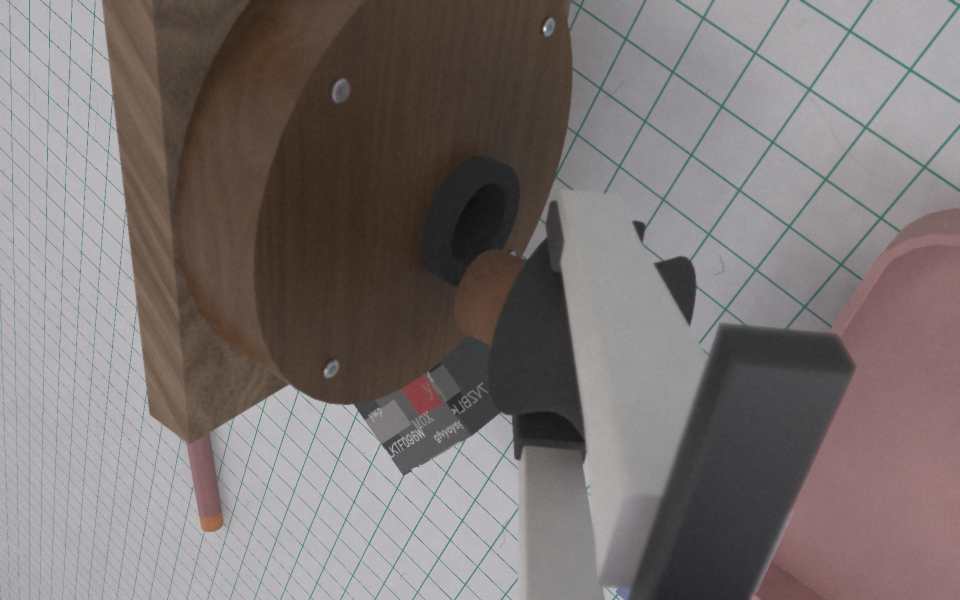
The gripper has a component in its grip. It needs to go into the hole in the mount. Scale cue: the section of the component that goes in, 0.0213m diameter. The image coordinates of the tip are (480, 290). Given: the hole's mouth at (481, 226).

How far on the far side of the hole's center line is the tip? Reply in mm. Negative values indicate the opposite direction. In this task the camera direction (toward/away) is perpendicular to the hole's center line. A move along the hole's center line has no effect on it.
-3
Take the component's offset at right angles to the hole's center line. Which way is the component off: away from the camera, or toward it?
toward
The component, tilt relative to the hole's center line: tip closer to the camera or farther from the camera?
Farther
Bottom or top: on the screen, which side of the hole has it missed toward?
bottom
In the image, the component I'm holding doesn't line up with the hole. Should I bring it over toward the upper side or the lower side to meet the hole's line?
upper
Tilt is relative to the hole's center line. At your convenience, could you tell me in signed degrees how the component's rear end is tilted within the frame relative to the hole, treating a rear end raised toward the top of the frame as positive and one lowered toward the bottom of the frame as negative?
+4°
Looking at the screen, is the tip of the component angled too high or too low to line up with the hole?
Too low
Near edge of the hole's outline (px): (461, 215)
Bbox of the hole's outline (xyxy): [453, 184, 507, 267]
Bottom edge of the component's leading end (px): (463, 330)
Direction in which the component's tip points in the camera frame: [-0.80, -0.35, 0.49]
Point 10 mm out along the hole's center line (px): (514, 242)
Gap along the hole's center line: 9 mm
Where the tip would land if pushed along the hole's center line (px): (450, 275)
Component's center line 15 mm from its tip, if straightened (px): (532, 317)
